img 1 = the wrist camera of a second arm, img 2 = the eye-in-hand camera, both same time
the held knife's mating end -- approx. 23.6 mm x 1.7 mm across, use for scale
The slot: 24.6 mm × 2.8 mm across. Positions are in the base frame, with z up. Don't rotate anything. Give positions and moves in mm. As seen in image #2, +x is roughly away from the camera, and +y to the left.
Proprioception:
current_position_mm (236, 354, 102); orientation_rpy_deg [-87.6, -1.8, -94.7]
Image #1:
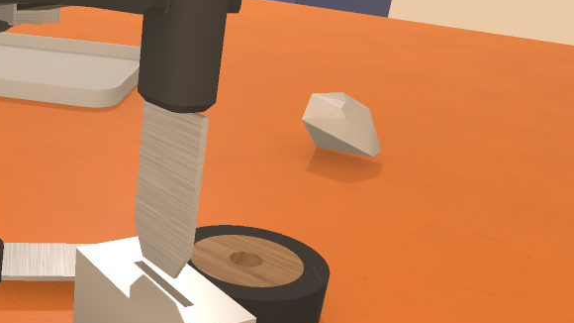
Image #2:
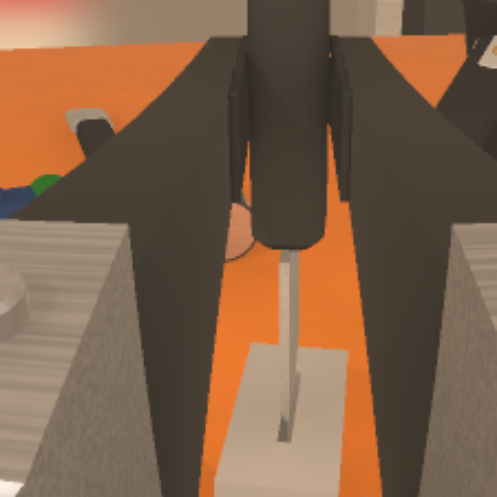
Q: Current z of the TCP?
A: 102

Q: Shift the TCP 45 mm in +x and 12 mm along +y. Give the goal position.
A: (281, 366, 102)

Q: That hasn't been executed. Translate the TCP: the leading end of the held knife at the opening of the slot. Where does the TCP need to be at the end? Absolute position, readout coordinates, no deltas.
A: (238, 354, 99)

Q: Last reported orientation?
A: [-87.6, -1.8, -94.7]
